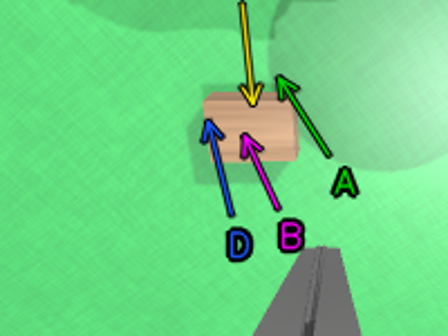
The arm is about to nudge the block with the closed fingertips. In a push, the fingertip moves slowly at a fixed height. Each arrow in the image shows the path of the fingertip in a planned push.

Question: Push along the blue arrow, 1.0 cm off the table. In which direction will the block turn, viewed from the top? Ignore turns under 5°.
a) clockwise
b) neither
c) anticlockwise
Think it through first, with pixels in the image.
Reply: The push goes from (231, 214) to (208, 121).
In the image, it goes mostly up.
The center of mass is at (253, 126).
The push's line passes left of the center of mass.
Pushing up, left of the center of mass, turns it clockwise.
Answer: a
